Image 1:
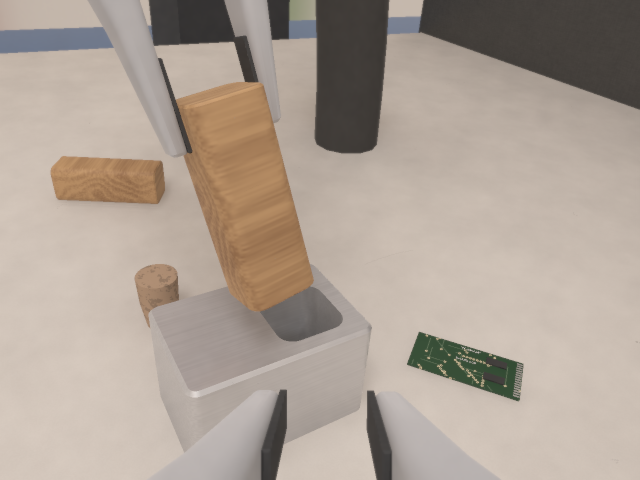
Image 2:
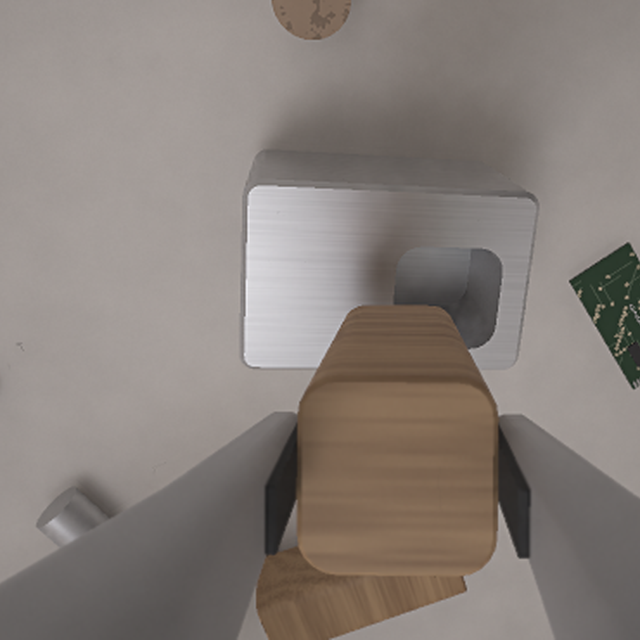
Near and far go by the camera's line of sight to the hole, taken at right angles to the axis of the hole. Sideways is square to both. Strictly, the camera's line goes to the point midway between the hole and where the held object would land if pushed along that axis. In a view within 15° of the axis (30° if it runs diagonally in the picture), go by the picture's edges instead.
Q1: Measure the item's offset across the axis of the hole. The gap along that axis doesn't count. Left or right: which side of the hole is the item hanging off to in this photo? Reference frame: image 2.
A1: left
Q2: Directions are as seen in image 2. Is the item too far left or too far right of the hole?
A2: left
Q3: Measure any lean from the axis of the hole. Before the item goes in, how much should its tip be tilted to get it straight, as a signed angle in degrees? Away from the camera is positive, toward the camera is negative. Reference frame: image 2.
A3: -17°
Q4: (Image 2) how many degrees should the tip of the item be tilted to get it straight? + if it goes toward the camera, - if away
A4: +17°
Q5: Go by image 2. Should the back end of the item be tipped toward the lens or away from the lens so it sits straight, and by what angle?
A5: Away from the lens, 17°
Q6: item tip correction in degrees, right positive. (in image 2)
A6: -2
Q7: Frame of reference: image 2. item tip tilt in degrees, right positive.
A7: 2
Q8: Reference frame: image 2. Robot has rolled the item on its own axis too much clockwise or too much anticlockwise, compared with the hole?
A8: anticlockwise
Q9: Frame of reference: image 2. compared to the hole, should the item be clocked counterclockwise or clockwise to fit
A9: clockwise
